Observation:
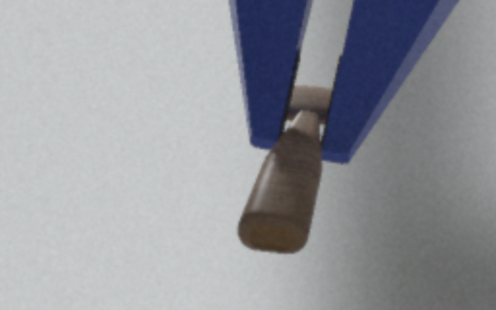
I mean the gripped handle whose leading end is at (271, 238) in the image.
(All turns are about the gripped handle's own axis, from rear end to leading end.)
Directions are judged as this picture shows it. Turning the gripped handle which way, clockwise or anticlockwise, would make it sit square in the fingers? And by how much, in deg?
Clockwise, 4°
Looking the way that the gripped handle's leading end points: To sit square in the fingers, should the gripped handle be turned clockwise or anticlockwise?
Anticlockwise
